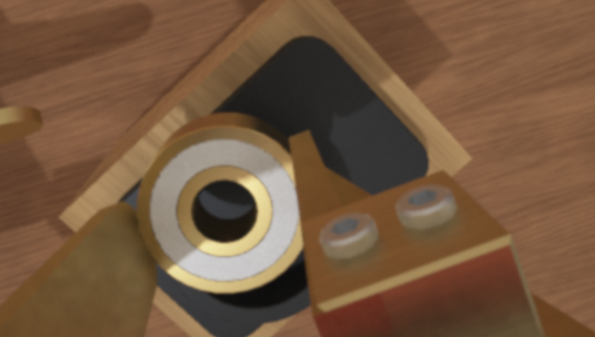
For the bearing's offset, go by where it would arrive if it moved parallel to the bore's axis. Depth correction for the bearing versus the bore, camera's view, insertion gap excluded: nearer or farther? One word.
farther

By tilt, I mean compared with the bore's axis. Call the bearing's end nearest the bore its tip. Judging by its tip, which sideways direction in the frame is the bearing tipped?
Right

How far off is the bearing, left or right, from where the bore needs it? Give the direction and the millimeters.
7 mm left

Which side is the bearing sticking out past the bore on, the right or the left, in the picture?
left
